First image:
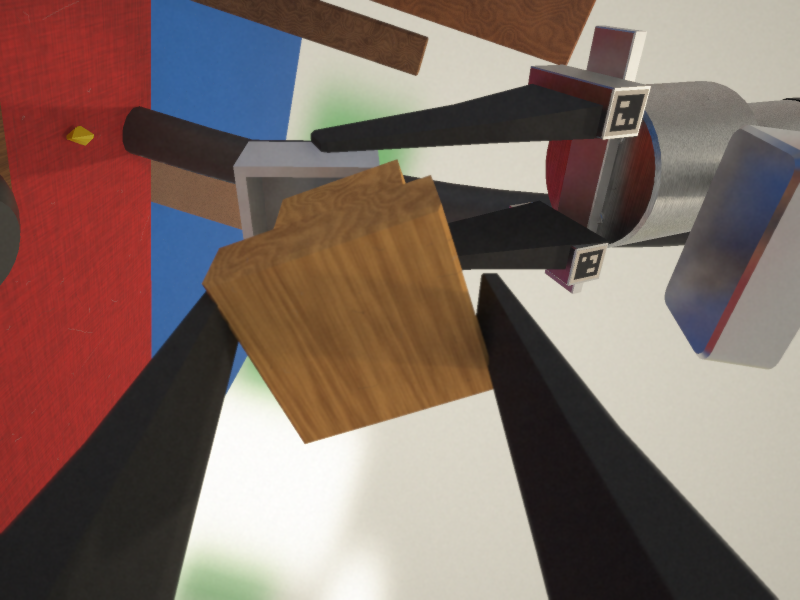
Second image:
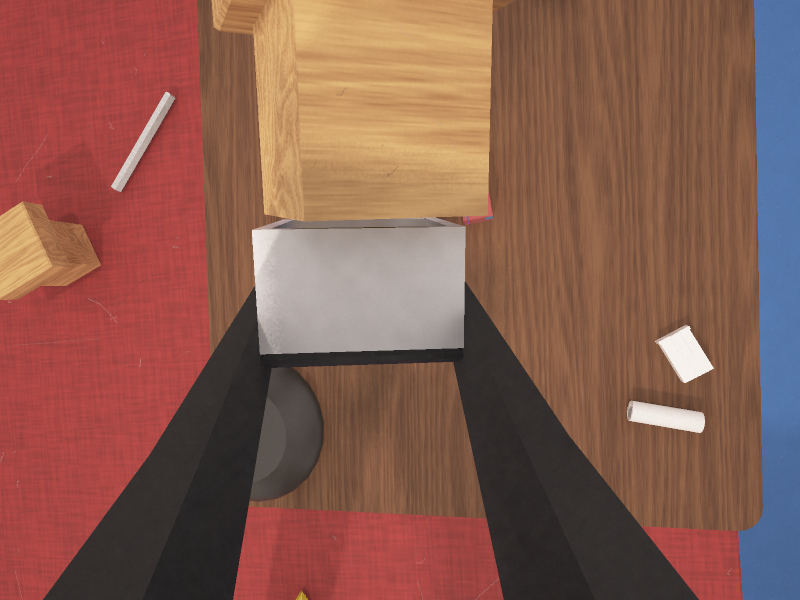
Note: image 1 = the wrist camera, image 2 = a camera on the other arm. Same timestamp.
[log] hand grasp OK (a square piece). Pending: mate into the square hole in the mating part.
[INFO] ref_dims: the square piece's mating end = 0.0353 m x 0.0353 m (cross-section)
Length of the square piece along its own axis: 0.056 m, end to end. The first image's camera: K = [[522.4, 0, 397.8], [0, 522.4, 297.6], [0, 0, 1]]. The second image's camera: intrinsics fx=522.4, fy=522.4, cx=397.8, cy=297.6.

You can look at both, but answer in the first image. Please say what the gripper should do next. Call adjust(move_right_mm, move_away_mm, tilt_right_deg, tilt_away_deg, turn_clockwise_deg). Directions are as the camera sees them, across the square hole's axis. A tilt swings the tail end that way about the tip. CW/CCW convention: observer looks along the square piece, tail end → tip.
adjust(-15.0, 3.1, 0, 0, 20)
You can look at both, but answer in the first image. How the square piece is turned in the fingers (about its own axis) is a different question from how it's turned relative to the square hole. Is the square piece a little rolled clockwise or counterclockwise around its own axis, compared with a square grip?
counterclockwise
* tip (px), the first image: [361, 231]
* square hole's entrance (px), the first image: [311, 233]
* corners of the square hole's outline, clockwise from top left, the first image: [245, 176], [369, 177], [369, 282], [259, 283]
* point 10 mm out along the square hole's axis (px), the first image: [309, 247]
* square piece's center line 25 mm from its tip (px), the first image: [361, 272]
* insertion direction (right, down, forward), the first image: [-0.07, -0.53, 0.84]
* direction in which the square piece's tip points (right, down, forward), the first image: [-0.07, -0.53, 0.84]
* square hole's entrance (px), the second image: [360, 222]
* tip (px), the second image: [367, 214]
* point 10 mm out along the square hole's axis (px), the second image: [359, 179]
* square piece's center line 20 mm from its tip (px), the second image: [364, 113]
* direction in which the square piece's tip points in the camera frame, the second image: [0.01, 0.98, 0.20]
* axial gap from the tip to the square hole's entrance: 2 mm
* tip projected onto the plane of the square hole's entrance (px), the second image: [367, 226]
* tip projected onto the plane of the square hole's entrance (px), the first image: [361, 228]
